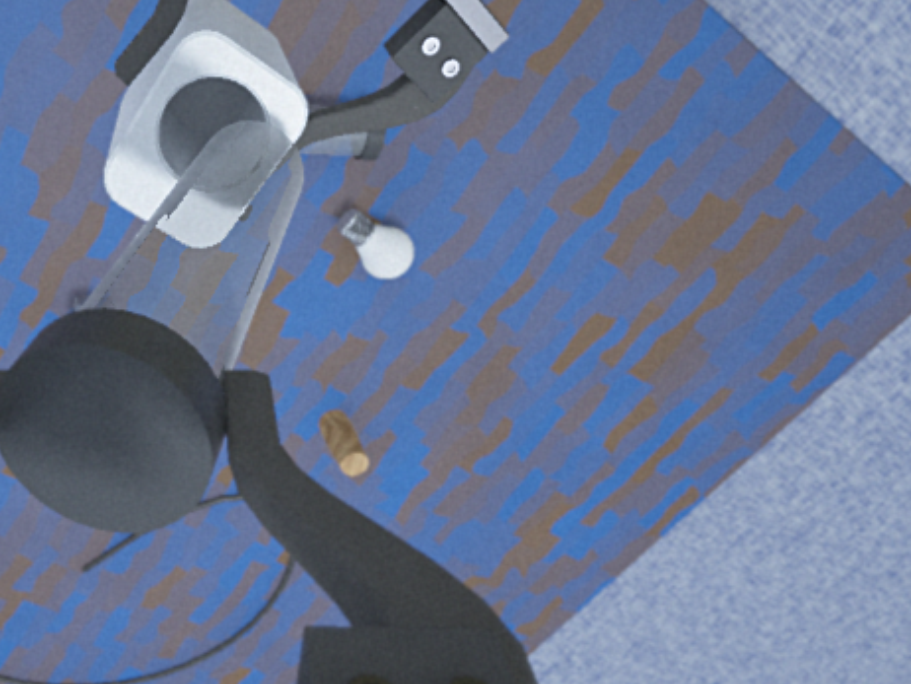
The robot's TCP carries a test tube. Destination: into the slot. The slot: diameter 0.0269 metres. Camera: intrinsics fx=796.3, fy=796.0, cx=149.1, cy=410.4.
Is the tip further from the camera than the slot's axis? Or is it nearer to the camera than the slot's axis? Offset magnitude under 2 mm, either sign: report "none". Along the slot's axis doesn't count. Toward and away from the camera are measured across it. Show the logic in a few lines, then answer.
Tip at [250, 173], slot at [212, 135]
Gap along the axis ≈ 5.6 mm
Pushed straight in, it lands at [249, 166]
Its miss has a component of 37.7 px further from the camera
Scale that way ≈ 4.0 px/mm
Offset = 37.7 / 4.0 = 9.4 mm
=> Further

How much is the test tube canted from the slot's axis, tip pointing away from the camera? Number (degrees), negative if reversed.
3

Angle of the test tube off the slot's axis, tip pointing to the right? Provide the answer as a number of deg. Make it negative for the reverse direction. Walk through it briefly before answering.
Tip at [250, 173]
50 mm back along its center line: [205, 255]
If it were straight, that would be at [267, 259]
The difference has a component of 61.2 px to the left
At about 5.15 px/mm, that's 61.2 / 5.15 = 11.9 mm
Its tail end leans asin(11.9 / 50) = 14° that way, so its tip points to the right
=> 14

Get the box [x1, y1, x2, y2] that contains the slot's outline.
[158, 77, 267, 188]

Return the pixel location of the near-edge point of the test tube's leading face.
[245, 125]

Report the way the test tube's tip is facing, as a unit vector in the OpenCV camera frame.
[0.28, -0.55, 0.78]

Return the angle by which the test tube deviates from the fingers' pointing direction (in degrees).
14°
